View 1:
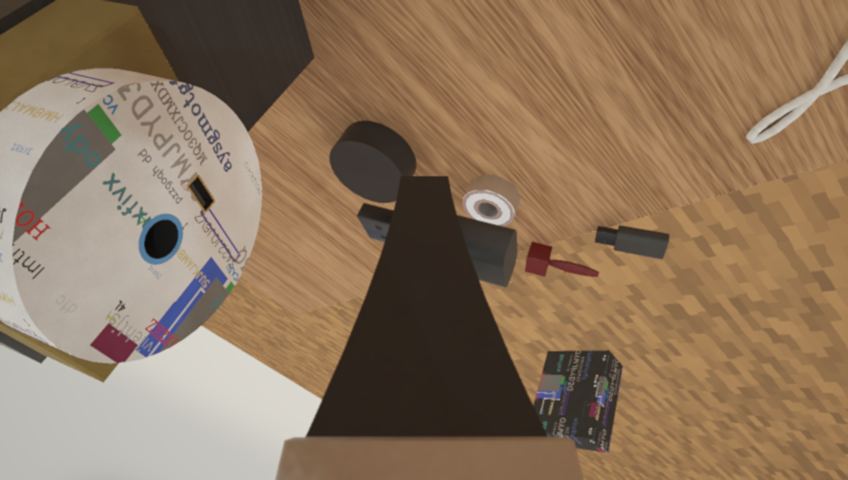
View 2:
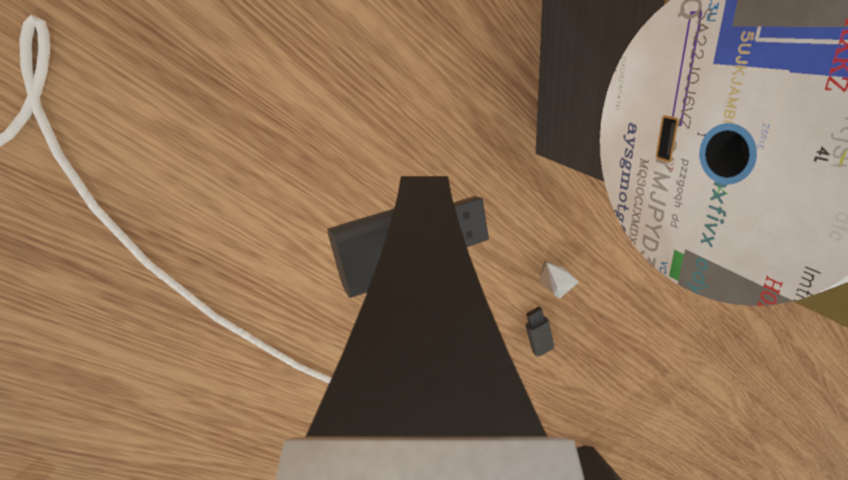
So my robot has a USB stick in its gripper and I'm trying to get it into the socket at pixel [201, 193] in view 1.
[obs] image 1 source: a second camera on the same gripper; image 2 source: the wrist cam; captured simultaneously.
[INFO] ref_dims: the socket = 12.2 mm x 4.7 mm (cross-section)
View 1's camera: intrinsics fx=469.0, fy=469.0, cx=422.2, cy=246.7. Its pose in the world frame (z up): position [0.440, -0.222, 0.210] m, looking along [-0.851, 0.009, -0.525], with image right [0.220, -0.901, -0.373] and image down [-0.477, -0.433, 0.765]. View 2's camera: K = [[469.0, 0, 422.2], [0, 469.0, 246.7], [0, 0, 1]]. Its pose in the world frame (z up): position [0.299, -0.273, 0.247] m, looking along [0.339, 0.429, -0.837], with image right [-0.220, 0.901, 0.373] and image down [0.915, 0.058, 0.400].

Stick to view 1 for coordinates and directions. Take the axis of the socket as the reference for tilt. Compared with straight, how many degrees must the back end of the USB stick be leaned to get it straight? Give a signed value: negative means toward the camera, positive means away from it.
+4°
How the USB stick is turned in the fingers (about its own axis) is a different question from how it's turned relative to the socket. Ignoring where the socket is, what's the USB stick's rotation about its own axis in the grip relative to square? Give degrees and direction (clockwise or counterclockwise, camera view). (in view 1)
23° counterclockwise
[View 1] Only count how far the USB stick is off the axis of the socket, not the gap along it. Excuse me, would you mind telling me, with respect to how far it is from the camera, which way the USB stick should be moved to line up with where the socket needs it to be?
Farther from the camera
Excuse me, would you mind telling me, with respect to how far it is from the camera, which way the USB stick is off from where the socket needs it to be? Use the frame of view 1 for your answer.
Too near the camera
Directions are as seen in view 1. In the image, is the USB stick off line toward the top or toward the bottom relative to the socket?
Toward the top
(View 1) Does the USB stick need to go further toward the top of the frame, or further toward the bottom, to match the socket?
Further toward the bottom
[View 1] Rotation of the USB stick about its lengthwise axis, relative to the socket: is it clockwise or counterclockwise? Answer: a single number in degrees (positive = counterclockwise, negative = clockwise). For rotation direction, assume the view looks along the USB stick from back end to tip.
10
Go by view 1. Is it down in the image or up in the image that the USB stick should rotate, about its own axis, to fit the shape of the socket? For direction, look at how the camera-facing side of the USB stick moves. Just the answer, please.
Up
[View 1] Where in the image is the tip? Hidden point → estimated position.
(366,220)
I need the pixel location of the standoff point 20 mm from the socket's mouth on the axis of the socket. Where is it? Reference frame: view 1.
(251,208)
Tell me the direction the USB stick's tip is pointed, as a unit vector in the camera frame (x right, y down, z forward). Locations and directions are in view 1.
[-0.91, -0.25, 0.34]
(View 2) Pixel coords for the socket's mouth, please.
(666,139)
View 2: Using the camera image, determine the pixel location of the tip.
(482,217)
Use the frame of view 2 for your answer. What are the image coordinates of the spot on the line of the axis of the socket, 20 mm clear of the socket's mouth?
(613,149)
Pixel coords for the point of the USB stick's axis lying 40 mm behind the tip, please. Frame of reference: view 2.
(341,262)
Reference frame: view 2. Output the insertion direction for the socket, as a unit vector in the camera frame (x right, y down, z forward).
[0.93, -0.22, 0.31]
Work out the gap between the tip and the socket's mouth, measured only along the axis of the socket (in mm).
63.0 mm
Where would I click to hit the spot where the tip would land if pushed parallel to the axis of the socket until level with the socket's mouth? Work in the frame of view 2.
(661,176)
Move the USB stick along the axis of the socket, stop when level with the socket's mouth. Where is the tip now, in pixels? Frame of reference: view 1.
(184,169)
